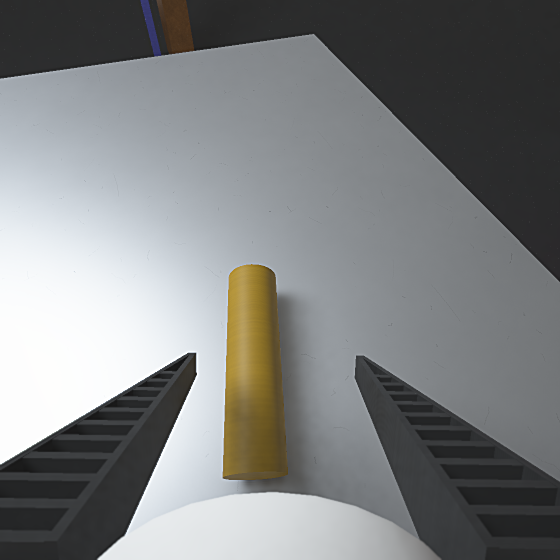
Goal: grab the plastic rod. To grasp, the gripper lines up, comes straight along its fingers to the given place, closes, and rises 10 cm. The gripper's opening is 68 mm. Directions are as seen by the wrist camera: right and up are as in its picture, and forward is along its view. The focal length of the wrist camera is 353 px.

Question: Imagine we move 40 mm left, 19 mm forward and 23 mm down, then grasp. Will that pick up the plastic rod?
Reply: No

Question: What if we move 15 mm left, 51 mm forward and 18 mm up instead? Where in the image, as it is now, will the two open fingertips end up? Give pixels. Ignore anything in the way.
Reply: (190, 311) and (309, 313)

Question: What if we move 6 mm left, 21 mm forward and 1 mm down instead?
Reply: (195, 355) and (334, 358)
